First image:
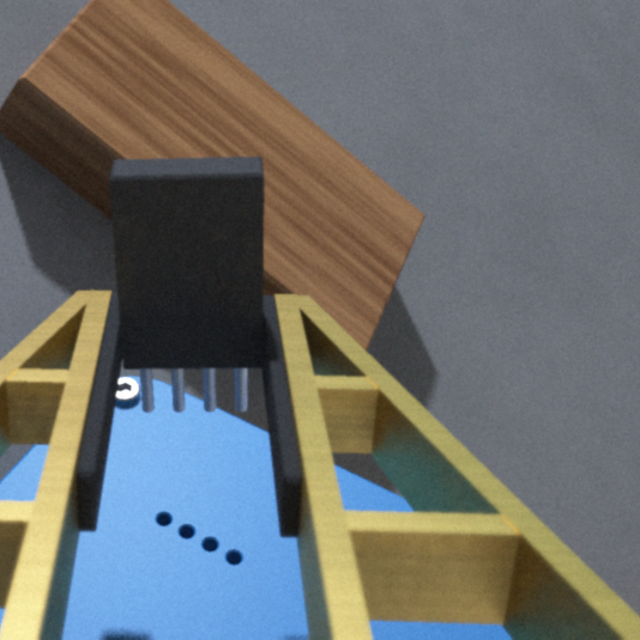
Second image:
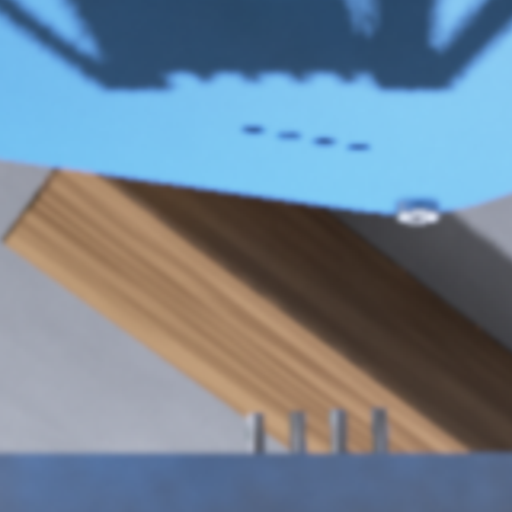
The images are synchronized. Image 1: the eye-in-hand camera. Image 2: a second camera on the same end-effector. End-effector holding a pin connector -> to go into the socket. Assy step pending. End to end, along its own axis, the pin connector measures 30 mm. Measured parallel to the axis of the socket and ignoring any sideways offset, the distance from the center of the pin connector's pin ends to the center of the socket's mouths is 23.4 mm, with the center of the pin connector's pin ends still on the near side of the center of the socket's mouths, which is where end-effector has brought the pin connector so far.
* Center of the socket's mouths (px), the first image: (198, 537)
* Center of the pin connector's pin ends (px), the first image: (194, 408)
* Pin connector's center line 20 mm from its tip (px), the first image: (189, 254)
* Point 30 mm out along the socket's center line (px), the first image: (203, 379)
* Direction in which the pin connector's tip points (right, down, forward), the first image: [0.04, 0.85, 0.52]
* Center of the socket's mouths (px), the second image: (306, 138)
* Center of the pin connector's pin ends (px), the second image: (317, 411)
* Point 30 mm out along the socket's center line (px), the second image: (306, 488)
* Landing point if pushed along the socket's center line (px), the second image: (317, 143)
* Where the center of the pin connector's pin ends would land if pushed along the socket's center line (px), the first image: (191, 527)

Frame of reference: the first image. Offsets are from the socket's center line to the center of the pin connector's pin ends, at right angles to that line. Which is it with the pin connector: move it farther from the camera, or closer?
Move it closer to the camera, 1.6 mm.

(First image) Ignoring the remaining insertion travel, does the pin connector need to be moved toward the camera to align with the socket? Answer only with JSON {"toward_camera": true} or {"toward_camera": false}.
{"toward_camera": true}

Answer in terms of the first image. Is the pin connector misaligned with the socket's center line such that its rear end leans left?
Yes

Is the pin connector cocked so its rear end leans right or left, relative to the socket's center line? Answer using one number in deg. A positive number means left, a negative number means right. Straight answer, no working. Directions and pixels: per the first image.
3

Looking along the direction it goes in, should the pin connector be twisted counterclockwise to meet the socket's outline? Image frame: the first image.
No.

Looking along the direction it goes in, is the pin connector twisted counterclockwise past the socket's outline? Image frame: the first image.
Yes.

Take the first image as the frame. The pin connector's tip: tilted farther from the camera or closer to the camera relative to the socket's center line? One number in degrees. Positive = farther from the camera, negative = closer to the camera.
-12
